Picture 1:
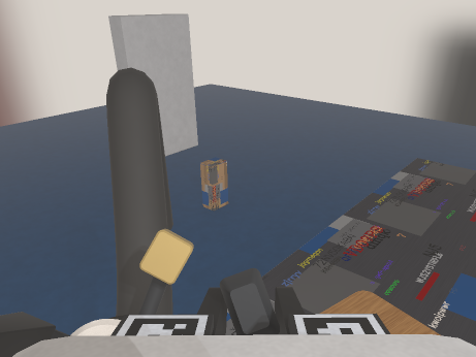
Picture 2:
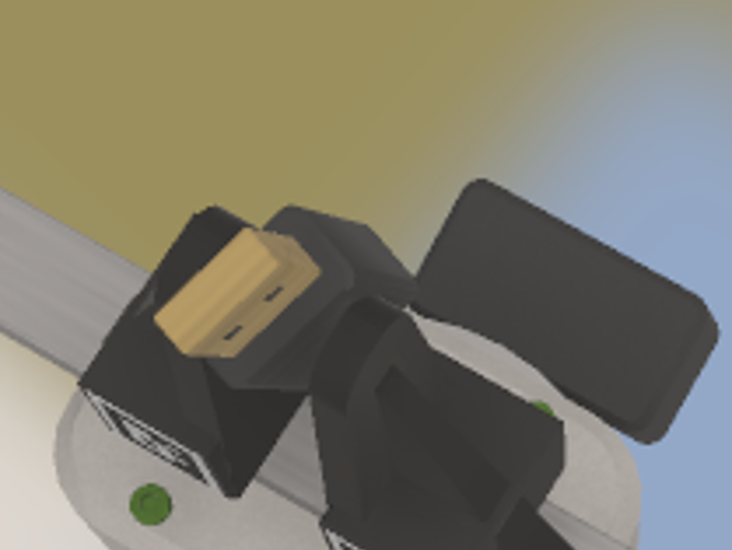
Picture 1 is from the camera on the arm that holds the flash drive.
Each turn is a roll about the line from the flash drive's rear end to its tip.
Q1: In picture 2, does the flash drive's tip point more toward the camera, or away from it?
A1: Toward
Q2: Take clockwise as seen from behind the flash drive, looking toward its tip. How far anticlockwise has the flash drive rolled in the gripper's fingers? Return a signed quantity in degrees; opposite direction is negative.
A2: 19.9
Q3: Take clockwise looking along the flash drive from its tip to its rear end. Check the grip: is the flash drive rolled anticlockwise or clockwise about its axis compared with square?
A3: Clockwise
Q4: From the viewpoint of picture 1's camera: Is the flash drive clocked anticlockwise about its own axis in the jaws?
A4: Yes
